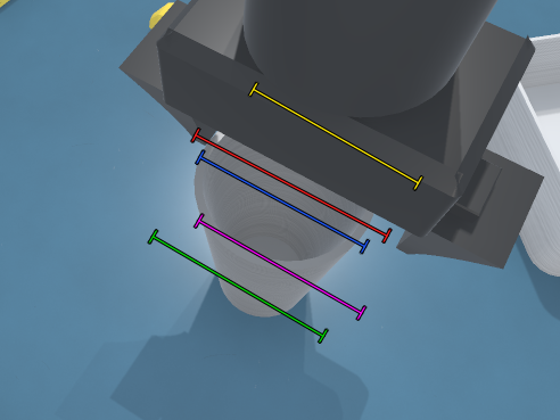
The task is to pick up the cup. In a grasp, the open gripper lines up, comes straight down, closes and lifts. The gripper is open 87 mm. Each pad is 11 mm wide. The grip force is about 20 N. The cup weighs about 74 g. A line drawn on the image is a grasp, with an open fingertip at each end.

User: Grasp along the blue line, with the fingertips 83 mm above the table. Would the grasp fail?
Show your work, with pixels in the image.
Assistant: Open fingertips: (200, 157) and (364, 246)
Way in: clear.
The fingers overlap it by 28 mm from their tips.
Width at the pads: 74 mm
Once gripped, the pads press on it head-on.
Weight: about 74 g
Center of mass: (271, 238), 7 mm horizontally from the middle of where it's gripped
The pads can hold that.
Answer: No.
